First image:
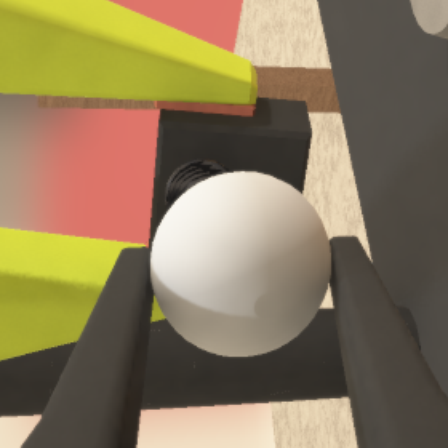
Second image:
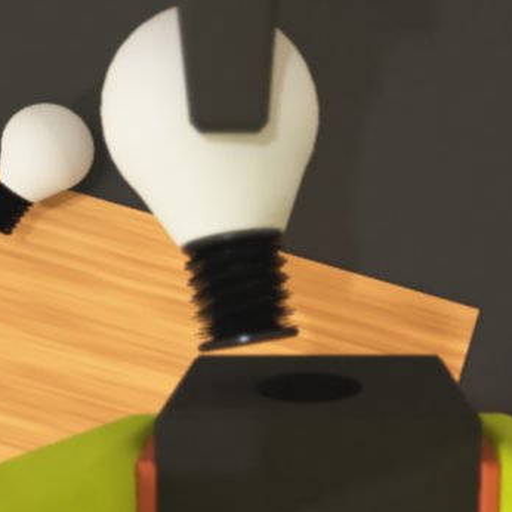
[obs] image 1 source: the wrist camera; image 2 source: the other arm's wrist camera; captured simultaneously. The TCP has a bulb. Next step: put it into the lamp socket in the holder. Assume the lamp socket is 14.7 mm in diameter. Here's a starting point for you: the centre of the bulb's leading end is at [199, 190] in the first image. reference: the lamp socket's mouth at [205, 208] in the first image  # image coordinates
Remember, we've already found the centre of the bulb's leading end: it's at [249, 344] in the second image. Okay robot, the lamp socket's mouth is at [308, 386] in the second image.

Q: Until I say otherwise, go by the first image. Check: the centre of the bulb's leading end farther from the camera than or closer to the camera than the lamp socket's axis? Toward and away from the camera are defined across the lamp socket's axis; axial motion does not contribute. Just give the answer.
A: closer
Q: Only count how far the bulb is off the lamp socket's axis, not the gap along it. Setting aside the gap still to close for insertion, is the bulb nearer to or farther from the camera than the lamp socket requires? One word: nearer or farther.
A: nearer
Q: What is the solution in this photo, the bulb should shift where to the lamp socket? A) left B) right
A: B
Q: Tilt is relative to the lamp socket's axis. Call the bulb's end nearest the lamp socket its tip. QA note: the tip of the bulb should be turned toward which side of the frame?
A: Right
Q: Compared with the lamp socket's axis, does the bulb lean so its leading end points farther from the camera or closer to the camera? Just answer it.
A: farther
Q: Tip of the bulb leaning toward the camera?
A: No
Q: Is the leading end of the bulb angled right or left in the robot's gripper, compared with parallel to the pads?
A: left
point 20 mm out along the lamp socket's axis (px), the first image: [203, 267]
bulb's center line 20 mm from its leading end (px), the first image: [224, 233]
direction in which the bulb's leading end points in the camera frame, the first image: [-0.36, -0.23, 0.91]
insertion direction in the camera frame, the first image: [-0.11, -0.38, 0.92]
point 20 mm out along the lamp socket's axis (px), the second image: [308, 237]
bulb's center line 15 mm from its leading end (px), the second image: [230, 232]
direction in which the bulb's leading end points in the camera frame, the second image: [0.17, 0.98, -0.10]
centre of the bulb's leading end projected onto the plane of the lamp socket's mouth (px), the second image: [249, 390]
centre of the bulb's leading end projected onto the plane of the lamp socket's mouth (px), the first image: [200, 174]
